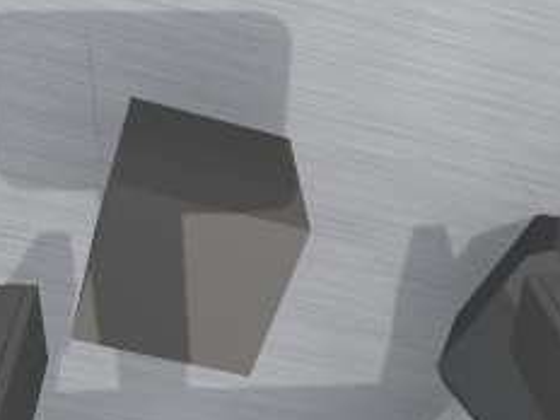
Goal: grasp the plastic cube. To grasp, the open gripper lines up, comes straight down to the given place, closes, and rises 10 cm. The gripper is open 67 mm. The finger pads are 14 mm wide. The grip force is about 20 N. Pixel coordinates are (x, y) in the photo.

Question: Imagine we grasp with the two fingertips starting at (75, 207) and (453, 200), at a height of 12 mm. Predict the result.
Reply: It's held firmly, and lifts cleanly.
